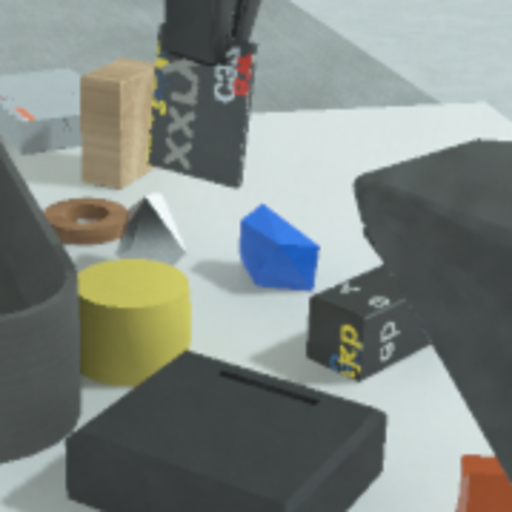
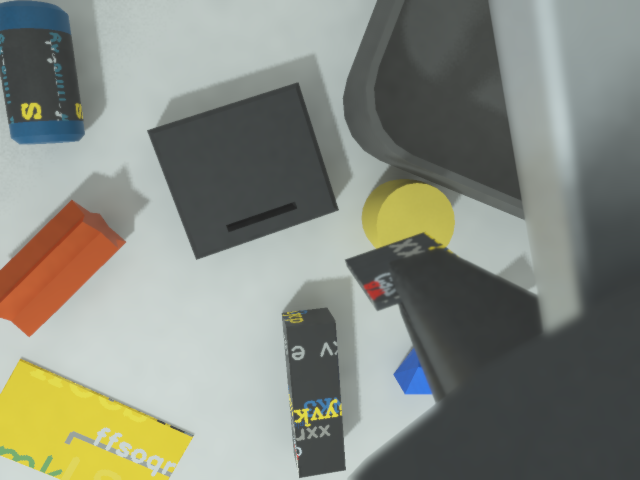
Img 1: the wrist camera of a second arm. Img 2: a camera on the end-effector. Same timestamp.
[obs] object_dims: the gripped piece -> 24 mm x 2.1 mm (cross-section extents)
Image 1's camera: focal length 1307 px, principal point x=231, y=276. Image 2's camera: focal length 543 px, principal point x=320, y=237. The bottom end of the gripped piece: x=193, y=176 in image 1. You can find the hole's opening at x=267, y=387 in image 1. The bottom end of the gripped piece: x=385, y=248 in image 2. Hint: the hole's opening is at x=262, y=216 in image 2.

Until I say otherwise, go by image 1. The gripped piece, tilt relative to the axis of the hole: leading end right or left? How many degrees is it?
5° left

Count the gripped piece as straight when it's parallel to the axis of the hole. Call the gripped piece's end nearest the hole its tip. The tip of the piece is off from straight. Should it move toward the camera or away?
away

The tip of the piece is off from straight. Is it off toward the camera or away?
toward

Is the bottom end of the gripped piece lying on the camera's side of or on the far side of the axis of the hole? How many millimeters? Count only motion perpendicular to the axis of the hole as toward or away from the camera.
27.3 mm to the far side

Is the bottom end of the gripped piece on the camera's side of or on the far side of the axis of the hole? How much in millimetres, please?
27.3 mm to the far side
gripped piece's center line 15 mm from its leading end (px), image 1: x=200, y=110
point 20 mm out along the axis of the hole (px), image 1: x=271, y=304
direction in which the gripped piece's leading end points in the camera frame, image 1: [-0.11, 0.93, 0.34]
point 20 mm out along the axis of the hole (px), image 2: x=266, y=224
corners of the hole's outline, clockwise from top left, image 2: x=225, y=225, x=295, y=201, x=297, y=208, x=228, y=232
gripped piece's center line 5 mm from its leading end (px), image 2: x=391, y=254
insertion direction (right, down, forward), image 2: [-0.17, -0.15, 0.97]
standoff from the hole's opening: 37.9 mm
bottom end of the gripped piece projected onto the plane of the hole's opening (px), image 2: x=355, y=229
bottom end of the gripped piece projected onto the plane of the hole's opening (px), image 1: x=191, y=328
